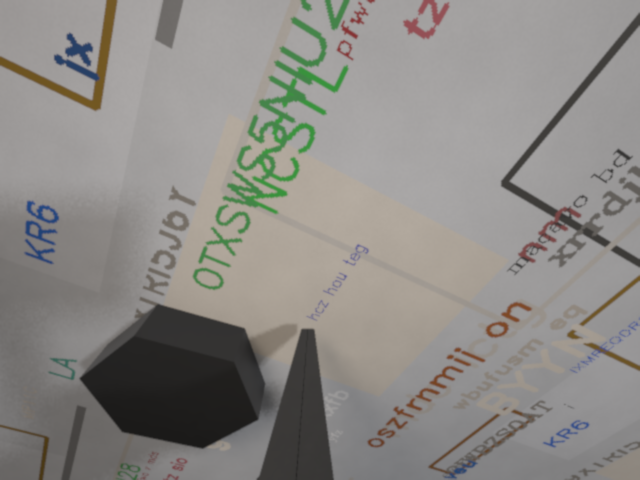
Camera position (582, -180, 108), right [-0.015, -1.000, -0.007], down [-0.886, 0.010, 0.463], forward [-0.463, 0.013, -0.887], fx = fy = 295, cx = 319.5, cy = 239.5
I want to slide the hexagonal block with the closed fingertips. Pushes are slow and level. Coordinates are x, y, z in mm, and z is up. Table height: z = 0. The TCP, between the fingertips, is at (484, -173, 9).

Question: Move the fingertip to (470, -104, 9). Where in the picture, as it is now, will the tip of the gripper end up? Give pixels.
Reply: (165, 356)

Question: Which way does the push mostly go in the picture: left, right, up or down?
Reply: left

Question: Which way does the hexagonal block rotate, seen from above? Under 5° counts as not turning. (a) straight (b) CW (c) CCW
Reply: c
